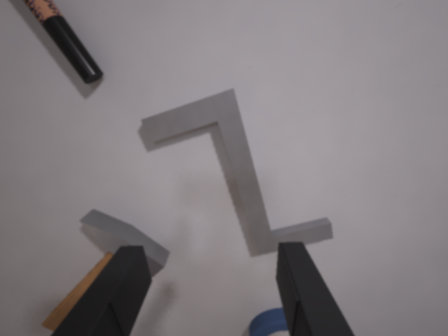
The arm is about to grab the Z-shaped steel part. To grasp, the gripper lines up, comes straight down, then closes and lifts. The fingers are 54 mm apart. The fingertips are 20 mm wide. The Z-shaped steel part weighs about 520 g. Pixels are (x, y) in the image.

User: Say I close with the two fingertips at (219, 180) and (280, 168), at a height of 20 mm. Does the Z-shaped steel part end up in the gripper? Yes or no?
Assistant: No
